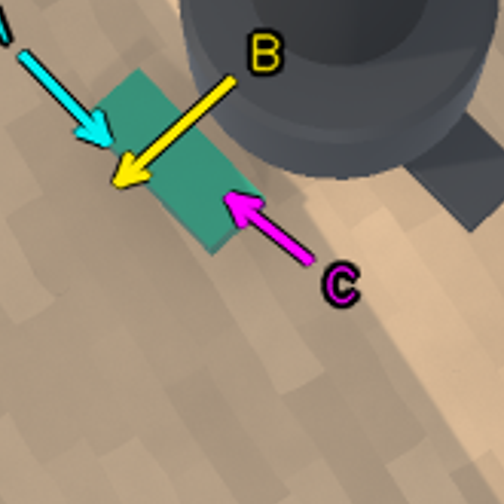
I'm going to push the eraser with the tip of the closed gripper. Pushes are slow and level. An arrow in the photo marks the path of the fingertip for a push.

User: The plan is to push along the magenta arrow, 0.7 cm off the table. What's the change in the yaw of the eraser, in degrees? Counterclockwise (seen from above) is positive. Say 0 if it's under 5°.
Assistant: 0
